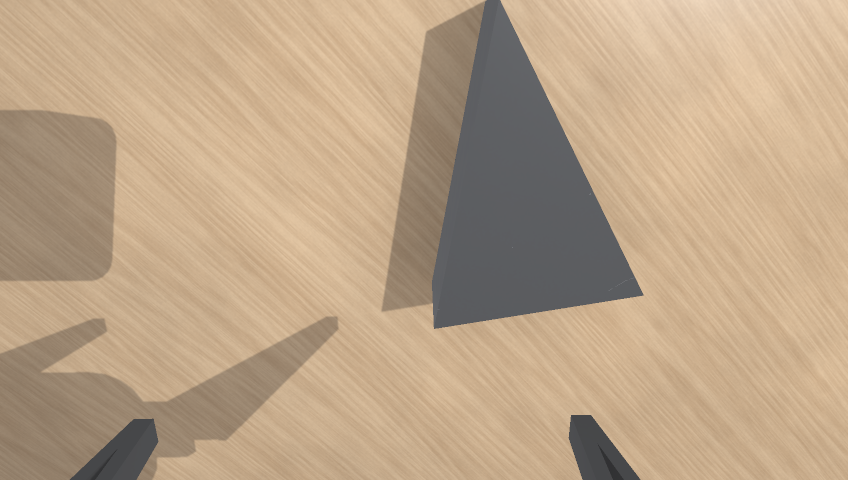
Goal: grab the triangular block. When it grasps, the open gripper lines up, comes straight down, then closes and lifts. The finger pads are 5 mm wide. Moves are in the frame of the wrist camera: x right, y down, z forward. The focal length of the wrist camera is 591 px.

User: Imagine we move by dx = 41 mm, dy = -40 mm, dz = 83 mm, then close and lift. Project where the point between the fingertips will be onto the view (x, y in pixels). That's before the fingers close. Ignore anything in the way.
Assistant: (524, 210)

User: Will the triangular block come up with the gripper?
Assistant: Yes

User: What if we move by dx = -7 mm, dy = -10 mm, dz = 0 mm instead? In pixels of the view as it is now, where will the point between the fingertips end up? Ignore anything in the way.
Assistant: (323, 370)

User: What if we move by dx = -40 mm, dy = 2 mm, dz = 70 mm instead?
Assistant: (246, 355)

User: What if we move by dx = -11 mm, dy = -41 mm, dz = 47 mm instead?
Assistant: (339, 199)
